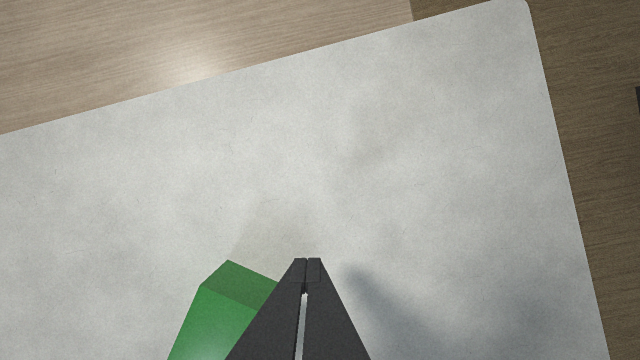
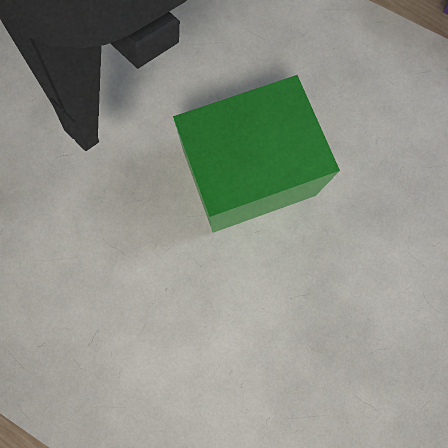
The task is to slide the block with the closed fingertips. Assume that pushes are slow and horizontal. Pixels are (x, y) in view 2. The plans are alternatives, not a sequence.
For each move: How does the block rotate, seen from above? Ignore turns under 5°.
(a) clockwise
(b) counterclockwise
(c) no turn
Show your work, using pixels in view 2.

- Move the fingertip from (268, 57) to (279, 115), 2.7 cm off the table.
Center of mass: (251, 160)
Looking along the push, its line passes 1.7 cm left of the center of mass.
Pushing on the left turns it clockwise.
Answer: a

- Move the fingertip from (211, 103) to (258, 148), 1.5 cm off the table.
Center of mass: (251, 160)
Looking along the push, its line passes 1.0 cm left of the center of mass.
Pushing on the left turns it clockwise.
Answer: a
